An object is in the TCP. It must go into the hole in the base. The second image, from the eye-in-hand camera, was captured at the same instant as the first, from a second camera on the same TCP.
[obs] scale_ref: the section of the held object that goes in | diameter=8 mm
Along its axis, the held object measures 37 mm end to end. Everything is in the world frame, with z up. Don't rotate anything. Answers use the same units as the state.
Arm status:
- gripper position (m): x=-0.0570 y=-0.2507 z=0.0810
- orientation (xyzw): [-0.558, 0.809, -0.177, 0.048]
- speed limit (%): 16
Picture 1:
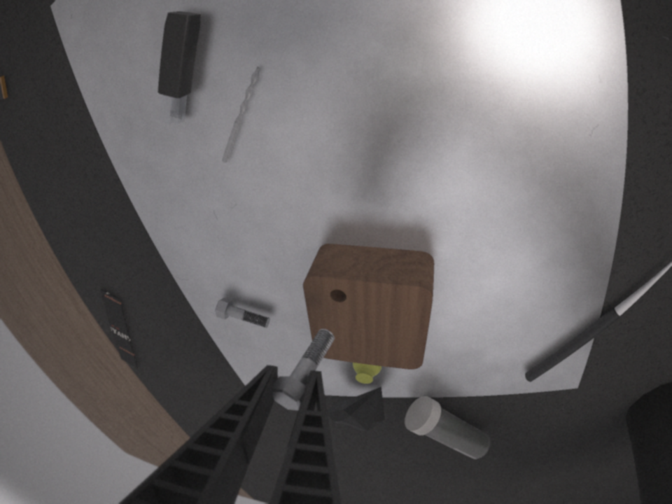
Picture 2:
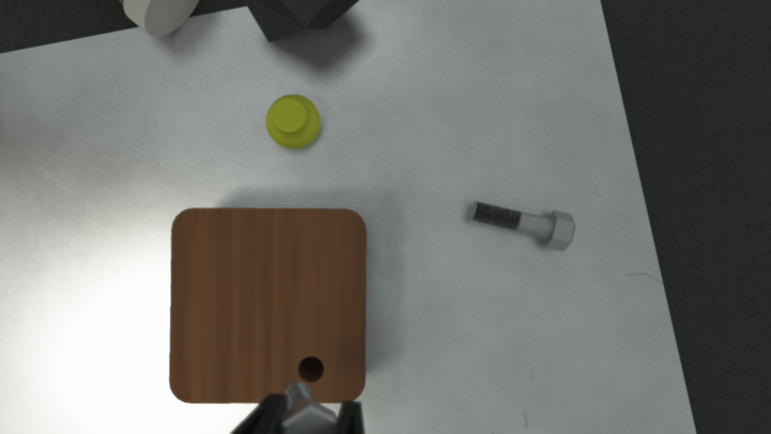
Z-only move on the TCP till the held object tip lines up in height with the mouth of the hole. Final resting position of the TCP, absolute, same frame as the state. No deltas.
x=-0.0570 y=-0.2507 z=0.0539
